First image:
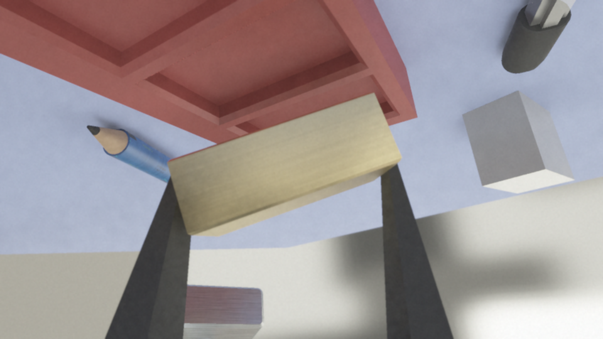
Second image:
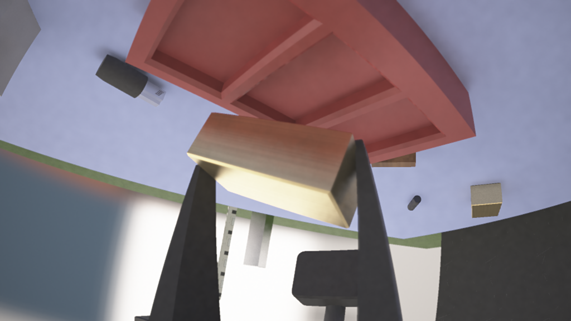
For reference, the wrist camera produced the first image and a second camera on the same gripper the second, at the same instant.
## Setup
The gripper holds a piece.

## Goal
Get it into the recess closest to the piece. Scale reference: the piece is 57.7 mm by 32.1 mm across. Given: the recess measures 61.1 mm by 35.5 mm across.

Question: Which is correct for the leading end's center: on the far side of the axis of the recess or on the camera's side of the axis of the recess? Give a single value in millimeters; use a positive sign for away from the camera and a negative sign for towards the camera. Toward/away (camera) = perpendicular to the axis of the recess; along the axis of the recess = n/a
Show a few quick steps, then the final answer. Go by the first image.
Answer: The first image: leading end at (275, 141), recess at (254, 76)
The second image: leading end at (288, 144), recess at (308, 96)
Let g be the gap along the axis, d the offset away from the first image's camera, and s the offset to the right in the first image
s ≈ 5.1 mm
In the first image it looks 19.7 mm out along the axis: 0.83 g + 0.55 d - 0.01 s = 19.7
In the second image it looks 19.0 mm out along the axis: 0.82 g - 0.54 d + 0.18 s = 19.0
Solving: g = 22.9 mm, d = 1.3 mm
Answer: +1.3
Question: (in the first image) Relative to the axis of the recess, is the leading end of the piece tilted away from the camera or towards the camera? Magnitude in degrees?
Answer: towards, 6°
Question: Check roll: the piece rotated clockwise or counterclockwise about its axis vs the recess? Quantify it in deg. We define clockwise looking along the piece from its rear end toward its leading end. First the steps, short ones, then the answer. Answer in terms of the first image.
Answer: Across its leading end, its midline runs from (187, 171) to (359, 112)
Matched to the recess, that would run from (209, 175) to (357, 98)
So it's rolled about 28° clockwise
Answer: clockwise, 28°
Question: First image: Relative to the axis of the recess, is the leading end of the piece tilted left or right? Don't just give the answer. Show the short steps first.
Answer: Leading end at (275, 141)
20 mm back along its center line: (297, 201)
If it were straight, that would be at (281, 204)
The difference has a component of 16.7 px right
At about 3.39 px/mm, that's 16.7 / 3.39 = 4.9 mm
Its rear end leans asin(4.9 / 20) = 14° that way, so its leading end points left
Answer: left
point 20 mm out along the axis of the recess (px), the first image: (258, 132)
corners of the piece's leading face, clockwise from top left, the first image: (169, 159), (370, 92), (351, 127), (201, 179)
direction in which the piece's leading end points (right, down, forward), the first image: [-0.34, -0.92, 0.19]
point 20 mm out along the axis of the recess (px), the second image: (303, 139)
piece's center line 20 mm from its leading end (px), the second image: (265, 190)
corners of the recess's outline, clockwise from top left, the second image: (235, 103), (332, 37), (395, 90), (293, 133)
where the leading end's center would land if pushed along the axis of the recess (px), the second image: (295, 95)
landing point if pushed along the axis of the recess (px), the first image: (270, 77)
